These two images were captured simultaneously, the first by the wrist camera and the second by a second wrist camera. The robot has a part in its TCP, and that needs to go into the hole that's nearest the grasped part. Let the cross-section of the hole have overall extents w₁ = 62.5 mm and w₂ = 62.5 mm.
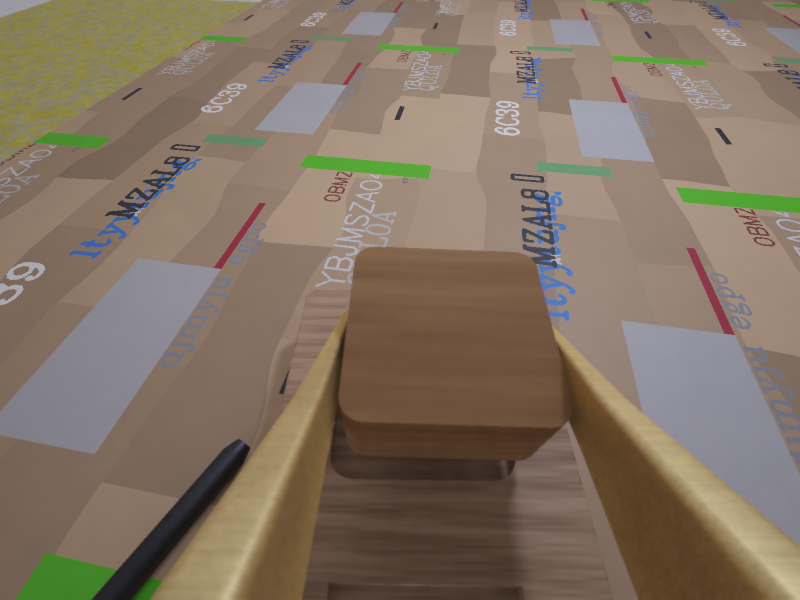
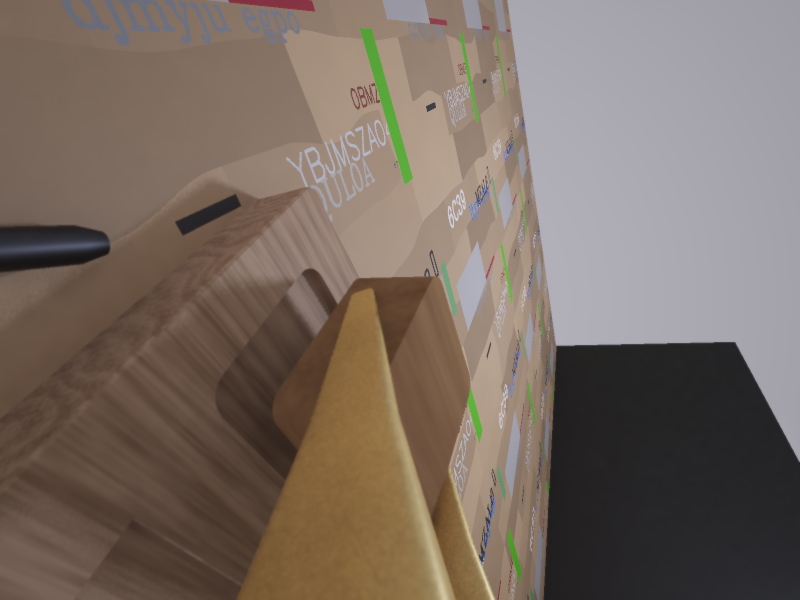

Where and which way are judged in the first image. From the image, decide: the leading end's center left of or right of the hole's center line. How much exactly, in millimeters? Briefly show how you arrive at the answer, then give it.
Leading end at (438, 369), hole at (421, 392)
Gap along the axis ≈ 14.9 mm
Pushed straight in, it lands at (436, 390)
Its miss has a component of 14.8 px right
Scale that way ≈ 2.66 px/mm
Offset = 14.8 / 2.66 = 5.6 mm
Answer: right, 5.6 mm

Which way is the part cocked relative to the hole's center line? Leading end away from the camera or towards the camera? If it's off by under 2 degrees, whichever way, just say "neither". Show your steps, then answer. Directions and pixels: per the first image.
Leading end at (438, 369)
20 mm back along its center line: (446, 339)
If it were straight, that would be at (443, 336)
The difference has a component of 3.3 px towards the camera
At about 2.62 px/mm, that's 3.3 / 2.62 = 1.3 mm
Its back end leans asin(1.3 / 20) = 4° that way, so its leading end points away from the camera
Answer: away

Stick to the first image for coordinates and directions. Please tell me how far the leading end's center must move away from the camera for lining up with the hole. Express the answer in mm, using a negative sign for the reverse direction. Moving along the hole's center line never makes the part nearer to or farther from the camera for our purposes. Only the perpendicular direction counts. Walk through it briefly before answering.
The first image: leading end at (438, 369), hole at (421, 392)
The second image: leading end at (356, 389), hole at (313, 380)
Let g be the gap along the axis, d the offset away from the first image's camera, and s the offset to the right in the first image
s ≈ 5.6 mm
In the first image it looks 8.3 mm out along the axis: 0.47 g + 0.88 d - 0.03 s = 8.3
In the second image it looks 14.8 mm out along the axis: 0.78 g + 0.44 d + 0.44 s = 14.8
Solving: g = 14.9 mm, d = 1.7 mm
Answer: -1.7

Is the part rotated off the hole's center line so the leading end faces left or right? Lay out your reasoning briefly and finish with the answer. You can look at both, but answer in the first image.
Leading end at (438, 369)
20 mm back along its center line: (446, 339)
If it were straight, that would be at (443, 336)
The difference has a component of 3.6 px right
At about 3.24 px/mm, that's 3.6 / 3.24 = 1.1 mm
Its back end leans asin(1.1 / 20) = 3° that way, so its leading end points left
Answer: left

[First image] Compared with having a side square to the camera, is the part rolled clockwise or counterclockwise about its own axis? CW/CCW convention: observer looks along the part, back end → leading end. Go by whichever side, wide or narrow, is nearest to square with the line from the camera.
counterclockwise

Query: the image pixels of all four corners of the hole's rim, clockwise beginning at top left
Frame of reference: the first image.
(347, 325), (492, 327), (519, 481), (327, 478)

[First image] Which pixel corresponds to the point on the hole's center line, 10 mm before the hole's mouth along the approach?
(421, 379)

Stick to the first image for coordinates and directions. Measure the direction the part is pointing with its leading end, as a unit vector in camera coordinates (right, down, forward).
[-0.04, 0.60, 0.80]

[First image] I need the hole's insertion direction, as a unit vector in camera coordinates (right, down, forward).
[0.01, 0.66, 0.75]

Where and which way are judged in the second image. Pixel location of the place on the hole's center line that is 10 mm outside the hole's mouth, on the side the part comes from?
(336, 381)

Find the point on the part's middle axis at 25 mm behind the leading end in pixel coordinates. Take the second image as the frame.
(420, 397)

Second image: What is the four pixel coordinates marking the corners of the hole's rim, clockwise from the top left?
(312, 259), (375, 370), (315, 509), (203, 399)

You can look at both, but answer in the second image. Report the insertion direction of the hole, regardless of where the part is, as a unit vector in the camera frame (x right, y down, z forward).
[-0.89, 0.07, 0.44]

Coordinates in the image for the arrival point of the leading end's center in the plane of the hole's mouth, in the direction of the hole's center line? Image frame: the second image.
(321, 388)
